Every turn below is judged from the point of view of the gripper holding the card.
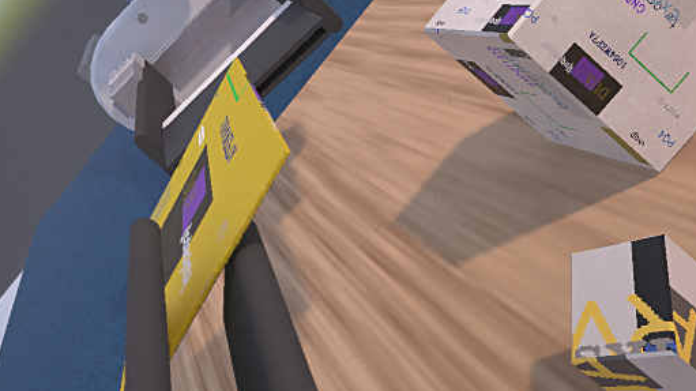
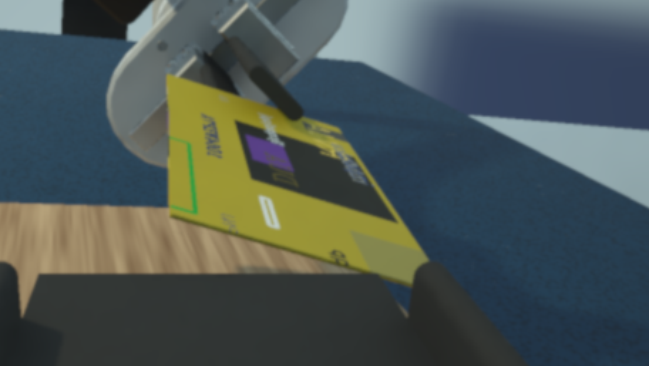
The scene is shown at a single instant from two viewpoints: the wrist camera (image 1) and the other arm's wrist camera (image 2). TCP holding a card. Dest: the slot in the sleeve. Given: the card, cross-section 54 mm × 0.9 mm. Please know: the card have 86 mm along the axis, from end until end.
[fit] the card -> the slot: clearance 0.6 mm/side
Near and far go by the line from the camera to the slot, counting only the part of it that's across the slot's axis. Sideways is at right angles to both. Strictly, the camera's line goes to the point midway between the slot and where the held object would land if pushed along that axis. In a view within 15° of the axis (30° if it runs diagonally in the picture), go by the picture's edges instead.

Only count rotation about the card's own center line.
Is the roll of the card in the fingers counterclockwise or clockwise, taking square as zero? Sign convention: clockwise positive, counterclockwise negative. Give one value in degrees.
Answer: +26.4
